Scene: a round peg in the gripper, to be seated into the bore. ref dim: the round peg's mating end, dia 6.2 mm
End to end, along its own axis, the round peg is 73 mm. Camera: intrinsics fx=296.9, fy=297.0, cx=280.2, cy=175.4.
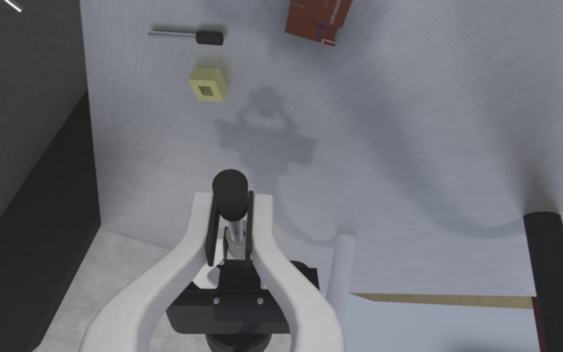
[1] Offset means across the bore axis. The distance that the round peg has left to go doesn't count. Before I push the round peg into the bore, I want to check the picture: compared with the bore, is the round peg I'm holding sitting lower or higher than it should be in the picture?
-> lower

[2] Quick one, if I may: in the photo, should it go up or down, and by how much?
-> Up, 10.3 mm

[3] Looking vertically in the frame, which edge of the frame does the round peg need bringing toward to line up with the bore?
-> The top edge
